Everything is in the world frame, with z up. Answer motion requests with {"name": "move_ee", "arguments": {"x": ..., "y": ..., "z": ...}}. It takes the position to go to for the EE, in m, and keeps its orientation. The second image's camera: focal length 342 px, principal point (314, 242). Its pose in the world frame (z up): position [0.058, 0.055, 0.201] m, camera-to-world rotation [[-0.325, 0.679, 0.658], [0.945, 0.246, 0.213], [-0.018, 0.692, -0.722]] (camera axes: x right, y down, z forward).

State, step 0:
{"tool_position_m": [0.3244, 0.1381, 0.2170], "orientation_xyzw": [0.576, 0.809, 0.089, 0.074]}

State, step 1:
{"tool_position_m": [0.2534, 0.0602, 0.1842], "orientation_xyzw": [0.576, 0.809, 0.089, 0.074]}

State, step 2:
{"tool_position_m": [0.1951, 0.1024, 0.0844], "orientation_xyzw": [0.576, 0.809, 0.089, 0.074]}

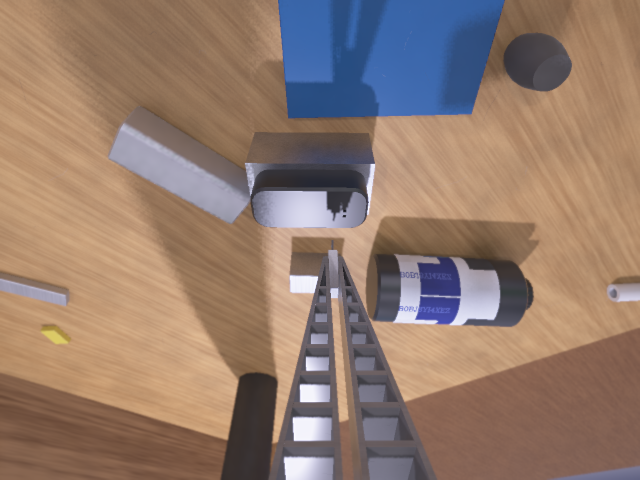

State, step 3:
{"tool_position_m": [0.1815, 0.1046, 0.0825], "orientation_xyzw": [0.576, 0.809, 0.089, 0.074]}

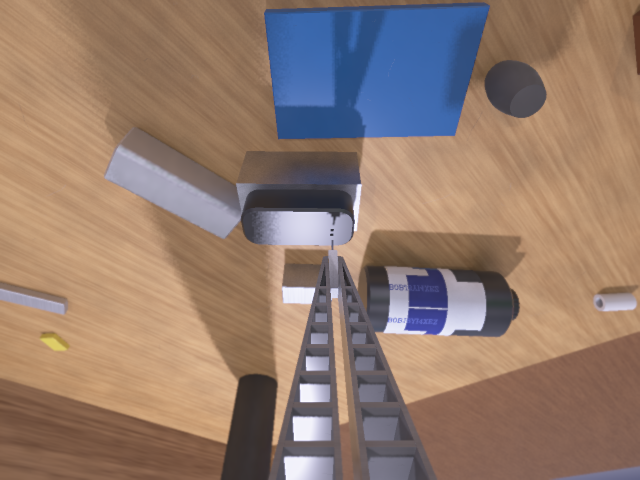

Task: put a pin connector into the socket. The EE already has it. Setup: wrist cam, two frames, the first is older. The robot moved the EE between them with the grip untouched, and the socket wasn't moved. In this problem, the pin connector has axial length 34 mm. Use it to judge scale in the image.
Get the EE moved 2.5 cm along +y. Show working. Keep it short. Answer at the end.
Now at [0.1815, 0.1046, 0.0825]
Move by [0.0000, 0.0250, 0.0000]
x: 0.1815 + 0.0000 = 0.1815
y: 0.1046 + 0.0250 = 0.1296
z: 0.0825 + 0.0000 = 0.0825
So: {"name": "move_ee", "arguments": {"x": 0.1815, "y": 0.1296, "z": 0.0825}}
